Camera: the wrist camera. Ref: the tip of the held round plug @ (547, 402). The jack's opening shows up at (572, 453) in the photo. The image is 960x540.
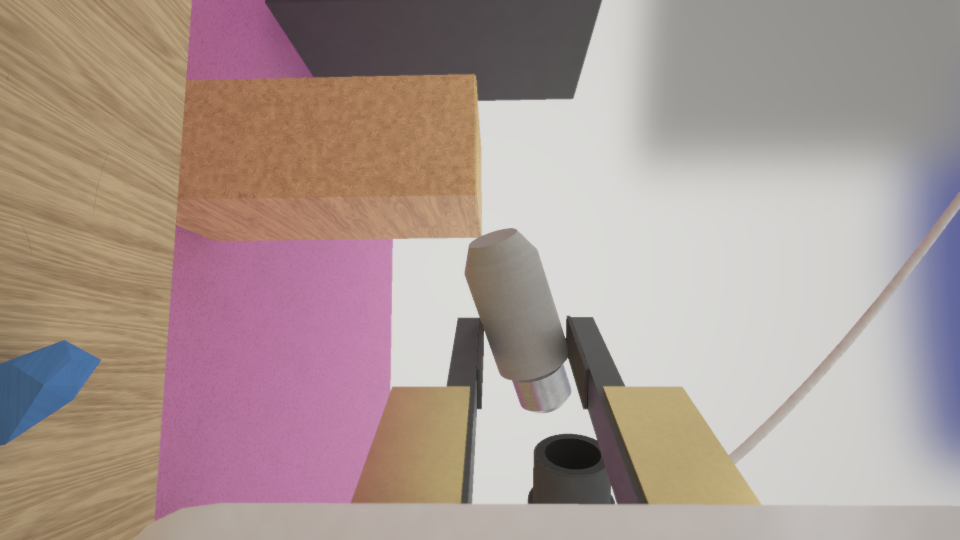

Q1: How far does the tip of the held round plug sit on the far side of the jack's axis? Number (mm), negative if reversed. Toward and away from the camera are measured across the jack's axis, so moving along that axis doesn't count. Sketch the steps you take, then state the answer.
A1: Leading end at (547, 402), jack at (572, 453)
Gap along the axis ≈ 12.2 mm
Pushed straight in, it lands at (547, 440)
Its miss has a component of 11.7 px to the far side
Scale that way ≈ 1.89 px/mm
Offset = 11.7 / 1.89 = 6.2 mm
=> 6.2
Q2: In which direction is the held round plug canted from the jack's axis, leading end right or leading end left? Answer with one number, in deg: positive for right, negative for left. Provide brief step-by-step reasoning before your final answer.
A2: Leading end at (547, 402)
50 mm back along its center line: (494, 243)
If it were straight, that would be at (550, 232)
The difference has a component of 55.2 px left
At about 3.75 px/mm, that's 55.2 / 3.75 = 14.7 mm
Its back end leans asin(14.7 / 50) = 17° that way, so its leading end points right
=> 17
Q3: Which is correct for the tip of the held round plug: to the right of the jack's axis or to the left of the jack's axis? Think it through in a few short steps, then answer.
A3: Leading end at (547, 402), jack at (572, 453)
Gap along the axis ≈ 12.2 mm
Pushed straight in, it lands at (547, 440)
Its miss has a component of 25.9 px left
Scale that way ≈ 3.5 px/mm
Offset = 25.9 / 3.5 = 7.4 mm
=> left
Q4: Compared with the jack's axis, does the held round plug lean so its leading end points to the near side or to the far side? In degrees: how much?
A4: far side, 4 degrees
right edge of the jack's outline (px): (601, 455)
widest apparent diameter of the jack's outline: 57 px
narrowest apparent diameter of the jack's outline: 31 px
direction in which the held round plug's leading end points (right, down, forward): [0.31, 0.91, 0.28]
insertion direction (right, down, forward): [0.01, 0.97, 0.26]
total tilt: 18 degrees
